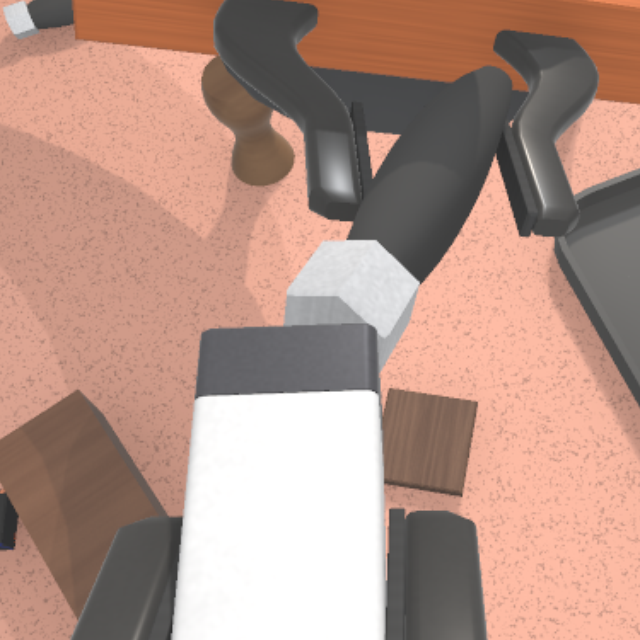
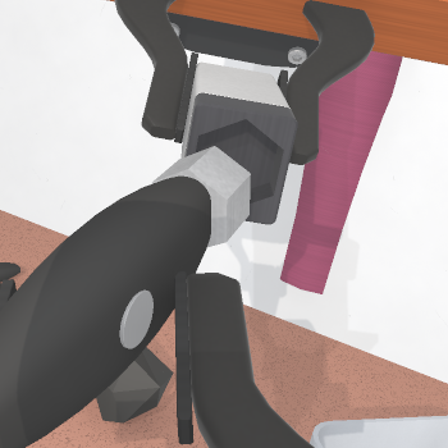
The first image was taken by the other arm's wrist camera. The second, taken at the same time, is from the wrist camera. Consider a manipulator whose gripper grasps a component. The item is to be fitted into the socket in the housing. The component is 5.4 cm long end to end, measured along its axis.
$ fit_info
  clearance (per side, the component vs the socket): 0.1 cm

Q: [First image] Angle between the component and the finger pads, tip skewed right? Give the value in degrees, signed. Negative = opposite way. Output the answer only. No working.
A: -29
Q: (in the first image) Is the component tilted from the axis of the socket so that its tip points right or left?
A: left
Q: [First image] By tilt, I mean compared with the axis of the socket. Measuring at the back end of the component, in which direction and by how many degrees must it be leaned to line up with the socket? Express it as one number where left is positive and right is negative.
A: +26°
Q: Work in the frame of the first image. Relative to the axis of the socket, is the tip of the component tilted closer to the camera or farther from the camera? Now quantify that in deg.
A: closer, 9 degrees
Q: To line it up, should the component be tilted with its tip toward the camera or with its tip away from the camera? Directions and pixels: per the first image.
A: Tilt it 9° with its tip away from the camera.
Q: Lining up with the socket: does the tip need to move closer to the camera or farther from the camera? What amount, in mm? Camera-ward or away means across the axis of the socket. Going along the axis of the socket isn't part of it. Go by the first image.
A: closer, 1 mm
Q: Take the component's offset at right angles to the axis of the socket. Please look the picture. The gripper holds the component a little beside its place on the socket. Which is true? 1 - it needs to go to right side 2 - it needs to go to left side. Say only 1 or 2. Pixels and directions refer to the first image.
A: 2
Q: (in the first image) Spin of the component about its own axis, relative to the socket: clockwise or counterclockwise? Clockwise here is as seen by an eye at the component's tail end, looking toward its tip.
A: counterclockwise
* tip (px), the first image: (331, 336)
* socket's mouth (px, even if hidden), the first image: (298, 372)
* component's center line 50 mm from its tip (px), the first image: (482, 106)
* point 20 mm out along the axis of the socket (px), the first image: (302, 223)
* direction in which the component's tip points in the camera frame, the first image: [-0.37, 0.67, -0.64]
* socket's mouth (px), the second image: (236, 166)
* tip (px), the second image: (215, 184)
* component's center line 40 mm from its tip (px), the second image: (62, 337)
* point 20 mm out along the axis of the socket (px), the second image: (244, 214)
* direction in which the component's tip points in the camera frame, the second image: [0.47, -0.37, 0.80]
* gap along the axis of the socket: 5 mm
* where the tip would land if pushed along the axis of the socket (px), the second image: (215, 173)
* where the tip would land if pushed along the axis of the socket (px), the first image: (331, 379)
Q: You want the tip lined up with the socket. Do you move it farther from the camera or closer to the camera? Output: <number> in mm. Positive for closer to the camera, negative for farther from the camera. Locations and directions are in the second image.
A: 1
